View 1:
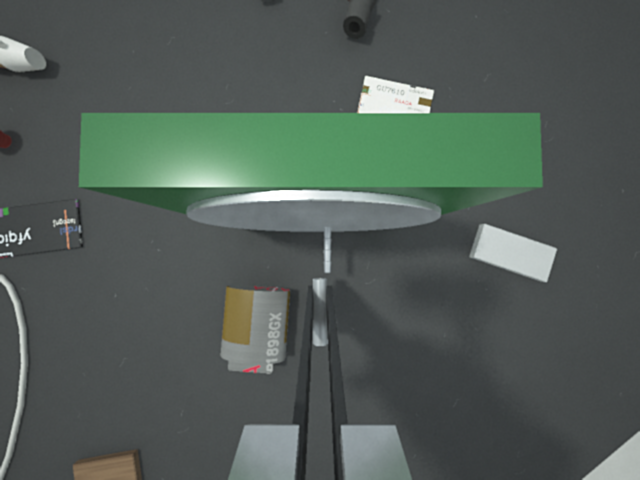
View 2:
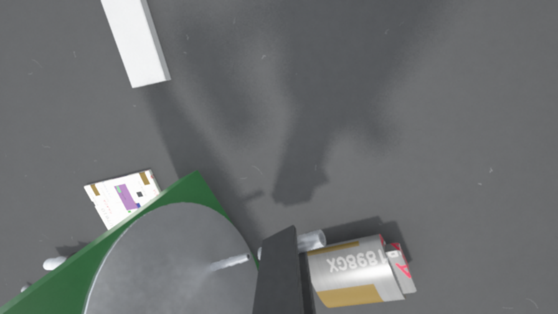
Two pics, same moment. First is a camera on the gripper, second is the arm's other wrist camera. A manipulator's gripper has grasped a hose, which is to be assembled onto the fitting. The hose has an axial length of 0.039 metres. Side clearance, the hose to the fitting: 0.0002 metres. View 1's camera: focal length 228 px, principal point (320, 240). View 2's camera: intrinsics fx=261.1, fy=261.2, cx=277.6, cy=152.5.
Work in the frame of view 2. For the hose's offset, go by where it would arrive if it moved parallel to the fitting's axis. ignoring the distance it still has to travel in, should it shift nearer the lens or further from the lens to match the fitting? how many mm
nearer the lens, 6 mm
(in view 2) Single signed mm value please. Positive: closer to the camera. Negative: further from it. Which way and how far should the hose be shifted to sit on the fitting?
6
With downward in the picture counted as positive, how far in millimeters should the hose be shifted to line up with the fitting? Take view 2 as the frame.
-1 mm
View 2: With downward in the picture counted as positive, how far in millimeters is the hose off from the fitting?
+1 mm
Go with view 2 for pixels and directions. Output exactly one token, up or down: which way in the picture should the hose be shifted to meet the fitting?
up
